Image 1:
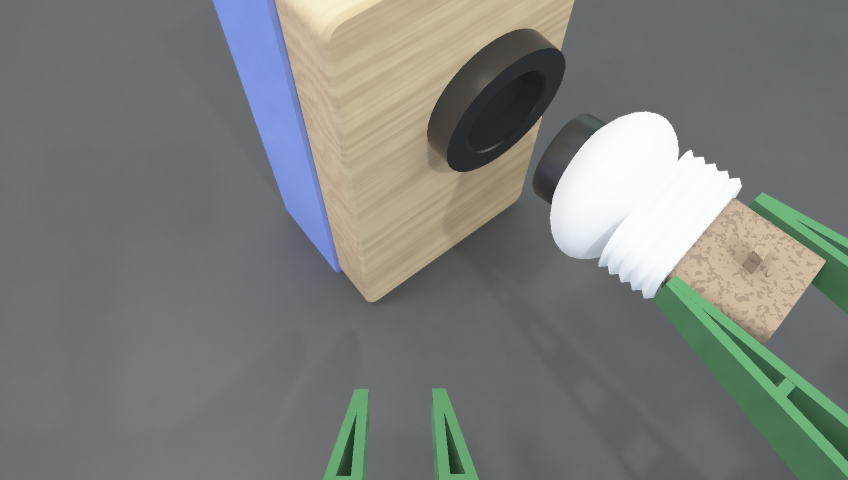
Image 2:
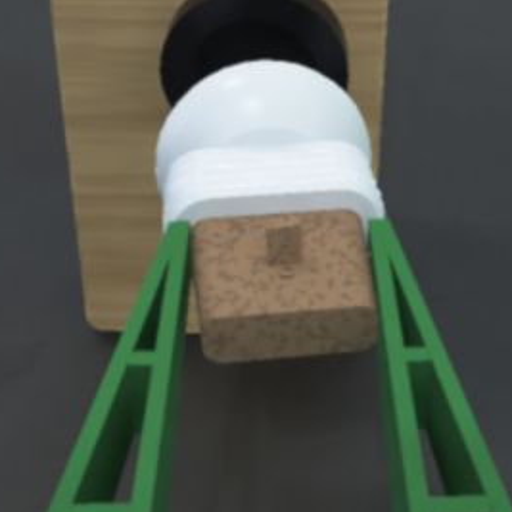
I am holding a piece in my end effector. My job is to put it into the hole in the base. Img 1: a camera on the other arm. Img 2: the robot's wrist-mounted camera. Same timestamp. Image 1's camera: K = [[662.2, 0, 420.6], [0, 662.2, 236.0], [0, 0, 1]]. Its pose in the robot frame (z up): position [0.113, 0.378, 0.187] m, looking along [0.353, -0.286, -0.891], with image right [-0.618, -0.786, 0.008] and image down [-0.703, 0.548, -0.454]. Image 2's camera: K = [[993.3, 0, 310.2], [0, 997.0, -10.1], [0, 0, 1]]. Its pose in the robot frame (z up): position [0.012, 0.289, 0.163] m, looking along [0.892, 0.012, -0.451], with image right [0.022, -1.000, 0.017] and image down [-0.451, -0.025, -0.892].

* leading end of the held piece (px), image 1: (560, 153)
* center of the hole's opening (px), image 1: (507, 113)
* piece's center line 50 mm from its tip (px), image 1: (765, 285)
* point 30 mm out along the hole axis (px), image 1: (598, 201)
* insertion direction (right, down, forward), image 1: [-0.62, -0.70, 0.35]
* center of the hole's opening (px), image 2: (254, 74)
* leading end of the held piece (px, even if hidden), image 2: (257, 120)
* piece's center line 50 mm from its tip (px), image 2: (287, 304)
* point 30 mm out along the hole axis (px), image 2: (240, 170)
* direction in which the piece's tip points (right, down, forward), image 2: [-0.13, -0.36, 0.92]
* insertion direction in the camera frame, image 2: [0.02, -0.45, 0.89]
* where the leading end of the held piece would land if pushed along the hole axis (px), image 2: (263, 72)
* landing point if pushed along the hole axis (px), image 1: (513, 108)

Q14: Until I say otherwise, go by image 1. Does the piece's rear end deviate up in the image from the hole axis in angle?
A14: yes

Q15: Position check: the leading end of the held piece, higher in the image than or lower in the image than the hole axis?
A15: higher

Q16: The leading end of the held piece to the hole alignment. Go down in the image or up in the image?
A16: down

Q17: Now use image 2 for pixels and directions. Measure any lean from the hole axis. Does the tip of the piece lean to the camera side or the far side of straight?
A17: It leans to the far side, by 6°.

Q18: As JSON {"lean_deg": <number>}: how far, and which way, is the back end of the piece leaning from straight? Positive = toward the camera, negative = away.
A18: {"lean_deg": 6}
